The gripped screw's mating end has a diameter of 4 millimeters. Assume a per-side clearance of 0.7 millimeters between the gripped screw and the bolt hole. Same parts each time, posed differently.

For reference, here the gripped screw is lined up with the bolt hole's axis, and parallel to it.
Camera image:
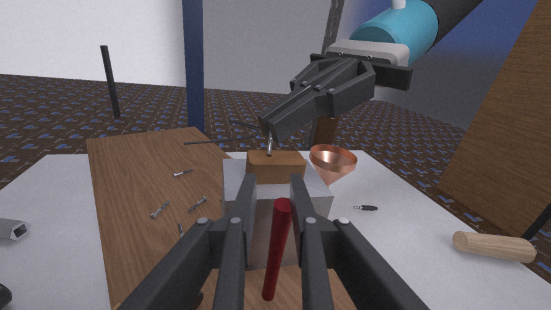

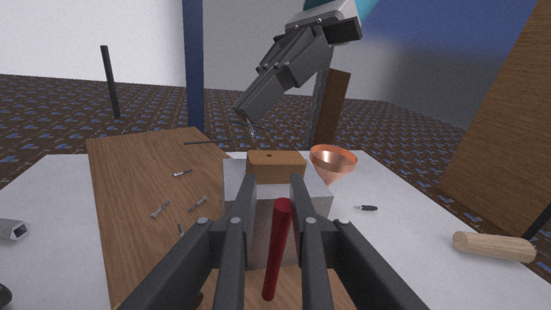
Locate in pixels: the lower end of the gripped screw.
[253, 136]
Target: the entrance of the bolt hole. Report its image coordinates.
[268, 155]

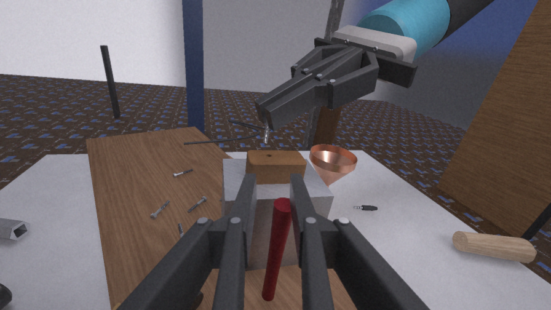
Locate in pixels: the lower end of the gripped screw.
[265, 142]
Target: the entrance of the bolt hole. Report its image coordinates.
[268, 155]

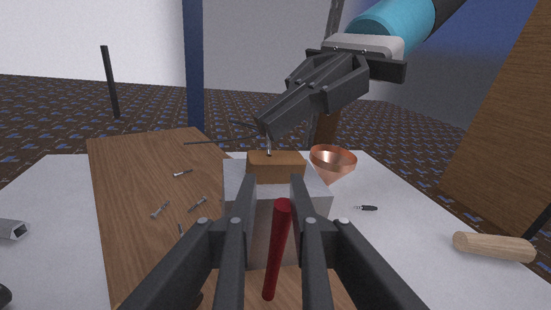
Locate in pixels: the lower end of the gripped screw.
[268, 153]
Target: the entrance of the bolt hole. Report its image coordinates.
[268, 155]

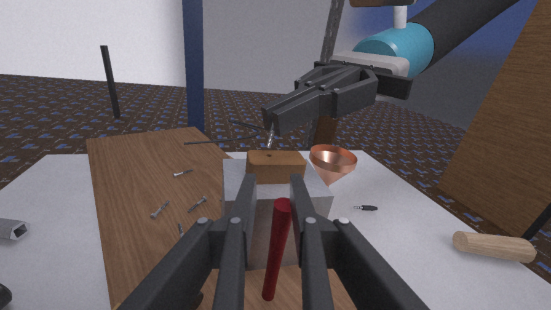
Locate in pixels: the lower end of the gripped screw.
[268, 147]
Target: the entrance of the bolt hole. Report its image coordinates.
[268, 155]

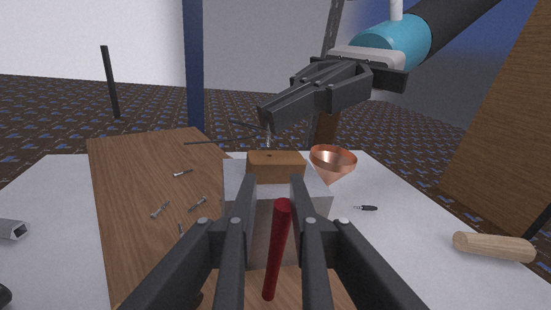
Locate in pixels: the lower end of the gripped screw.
[267, 146]
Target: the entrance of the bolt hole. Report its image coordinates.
[268, 155]

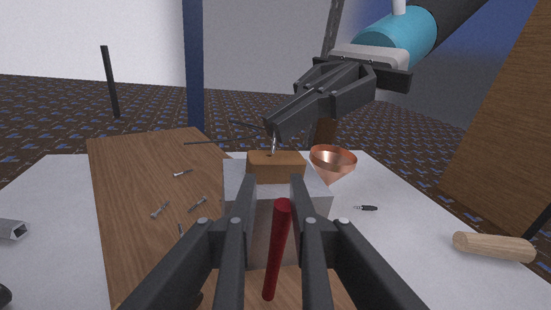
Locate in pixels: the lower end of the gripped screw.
[272, 152]
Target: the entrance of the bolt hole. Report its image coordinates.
[268, 155]
